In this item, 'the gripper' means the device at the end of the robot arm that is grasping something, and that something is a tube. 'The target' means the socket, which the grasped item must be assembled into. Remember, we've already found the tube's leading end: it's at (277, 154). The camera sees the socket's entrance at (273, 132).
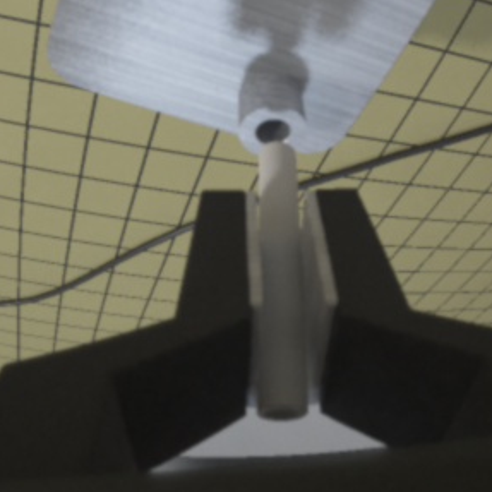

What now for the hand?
Swing the tube's tail end 2 degrees right, pivoting on its tip. Move the tube 3.5 mm away from the camera. Then push it straight in.
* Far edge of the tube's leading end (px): (278, 167)
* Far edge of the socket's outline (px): (274, 145)
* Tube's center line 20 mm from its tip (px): (279, 246)
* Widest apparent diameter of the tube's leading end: 37 px
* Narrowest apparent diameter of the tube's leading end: 26 px
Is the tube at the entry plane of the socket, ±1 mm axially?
No
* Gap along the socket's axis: 9.6 mm
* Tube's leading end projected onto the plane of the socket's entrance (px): (274, 119)
